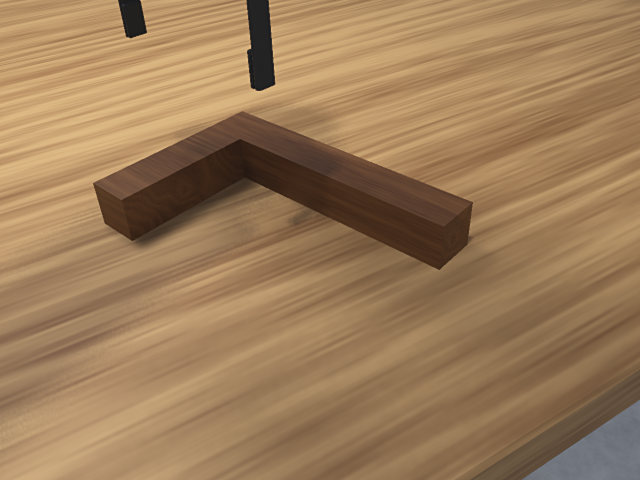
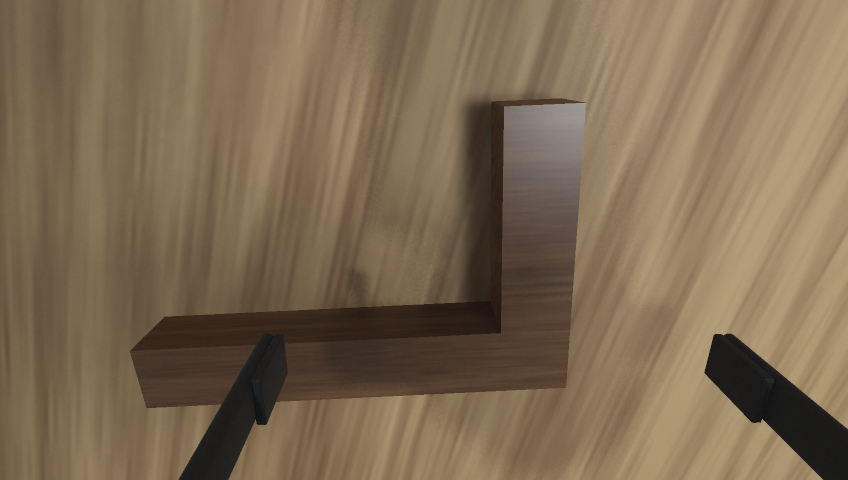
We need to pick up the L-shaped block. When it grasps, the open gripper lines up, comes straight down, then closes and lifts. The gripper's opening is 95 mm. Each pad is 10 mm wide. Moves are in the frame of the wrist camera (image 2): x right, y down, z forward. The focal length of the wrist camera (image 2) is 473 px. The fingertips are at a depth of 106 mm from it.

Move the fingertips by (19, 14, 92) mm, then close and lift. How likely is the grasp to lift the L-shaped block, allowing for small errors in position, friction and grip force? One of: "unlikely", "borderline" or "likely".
unlikely
